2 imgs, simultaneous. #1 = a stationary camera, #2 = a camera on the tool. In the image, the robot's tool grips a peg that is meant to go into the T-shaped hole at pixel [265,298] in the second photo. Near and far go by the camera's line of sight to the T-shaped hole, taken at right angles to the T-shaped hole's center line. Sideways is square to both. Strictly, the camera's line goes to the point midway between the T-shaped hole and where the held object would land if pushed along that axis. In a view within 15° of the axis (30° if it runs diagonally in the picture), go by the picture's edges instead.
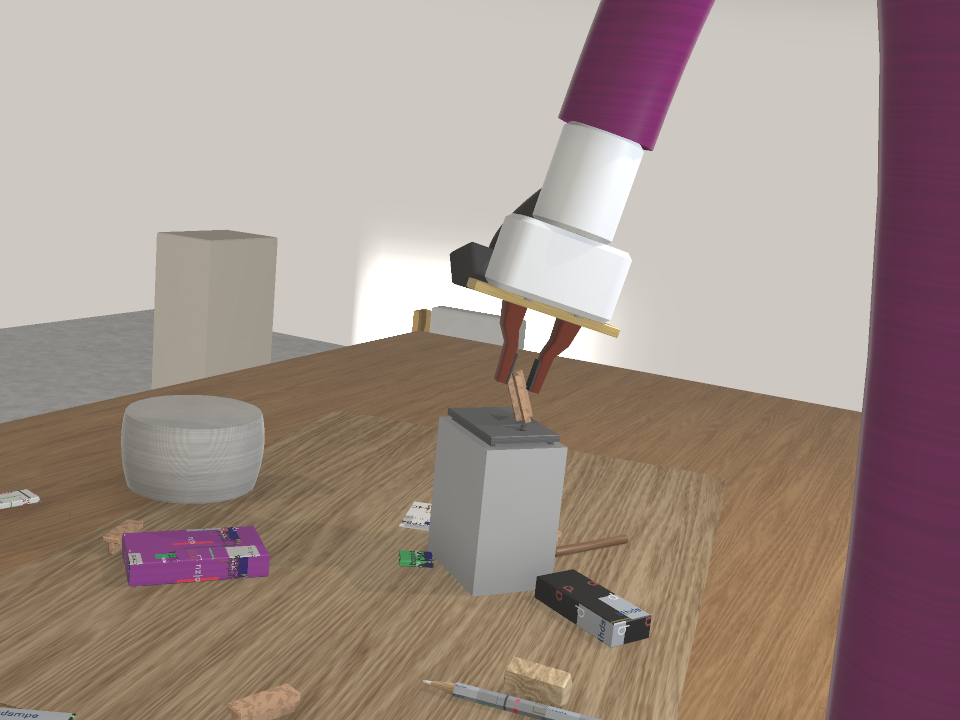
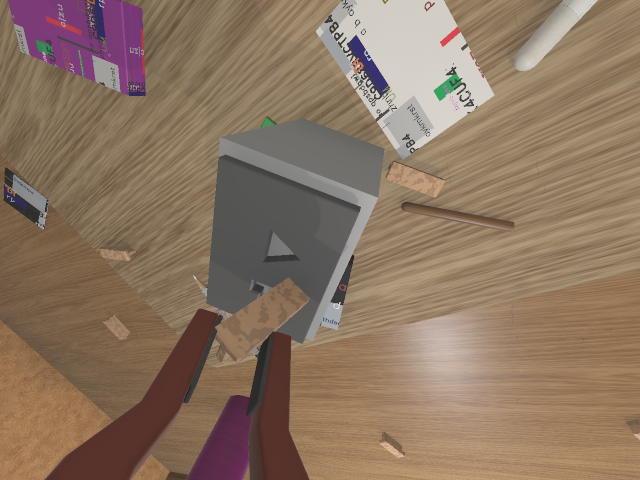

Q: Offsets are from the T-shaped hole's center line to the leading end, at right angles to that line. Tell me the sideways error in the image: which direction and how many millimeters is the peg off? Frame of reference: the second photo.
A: Right, 9.6 mm
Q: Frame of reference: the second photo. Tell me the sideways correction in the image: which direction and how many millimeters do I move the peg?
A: Left, 9.6 mm
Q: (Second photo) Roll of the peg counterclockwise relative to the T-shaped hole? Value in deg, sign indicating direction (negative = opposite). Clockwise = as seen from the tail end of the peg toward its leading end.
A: -10
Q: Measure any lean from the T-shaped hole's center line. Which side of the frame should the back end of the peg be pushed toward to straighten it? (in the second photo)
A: Right
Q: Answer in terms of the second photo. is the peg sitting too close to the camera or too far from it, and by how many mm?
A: too close to the camera, 11.1 mm
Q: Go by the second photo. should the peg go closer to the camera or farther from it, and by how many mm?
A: farther from the camera, 11.1 mm
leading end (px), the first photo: (526, 420)
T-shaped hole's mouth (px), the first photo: (516, 427)
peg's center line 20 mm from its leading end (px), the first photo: (519, 392)
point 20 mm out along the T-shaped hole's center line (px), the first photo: (519, 396)
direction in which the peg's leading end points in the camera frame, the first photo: [0.22, 0.92, 0.33]
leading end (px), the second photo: (294, 295)
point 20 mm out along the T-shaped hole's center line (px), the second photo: (240, 337)
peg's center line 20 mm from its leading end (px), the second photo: (256, 326)
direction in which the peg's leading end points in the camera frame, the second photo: [0.54, -0.32, 0.78]
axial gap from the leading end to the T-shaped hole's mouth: 1.6 mm
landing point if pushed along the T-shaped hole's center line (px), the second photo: (296, 292)
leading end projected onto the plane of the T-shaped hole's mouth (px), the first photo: (525, 423)
